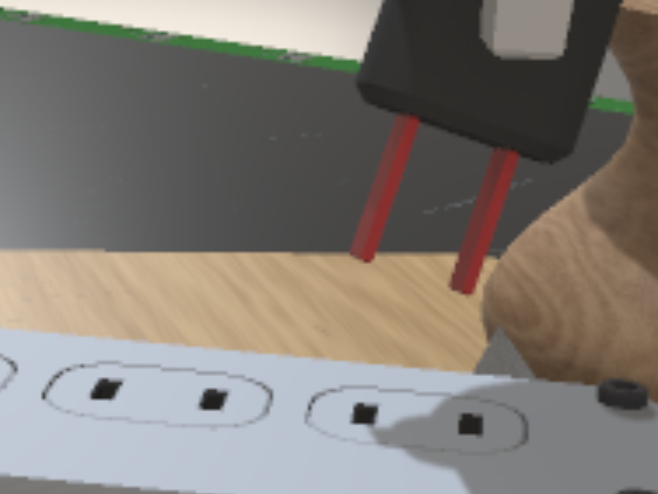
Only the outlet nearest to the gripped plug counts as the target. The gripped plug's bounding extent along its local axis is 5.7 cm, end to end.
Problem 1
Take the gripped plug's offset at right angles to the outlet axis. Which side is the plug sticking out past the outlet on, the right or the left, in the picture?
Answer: left

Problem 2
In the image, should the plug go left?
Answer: No

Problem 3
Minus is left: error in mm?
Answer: -2.7 mm

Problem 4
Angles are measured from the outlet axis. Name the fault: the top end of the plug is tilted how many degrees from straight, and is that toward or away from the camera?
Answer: 14 degrees away from the camera

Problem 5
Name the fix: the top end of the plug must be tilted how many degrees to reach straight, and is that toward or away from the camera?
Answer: 14 degrees toward the camera

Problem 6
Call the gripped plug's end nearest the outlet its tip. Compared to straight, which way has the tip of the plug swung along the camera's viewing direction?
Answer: Toward the camera

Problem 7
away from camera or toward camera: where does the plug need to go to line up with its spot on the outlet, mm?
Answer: away from camera, 2.2 mm

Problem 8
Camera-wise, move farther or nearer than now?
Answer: Farther

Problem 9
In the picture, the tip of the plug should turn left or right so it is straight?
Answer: right
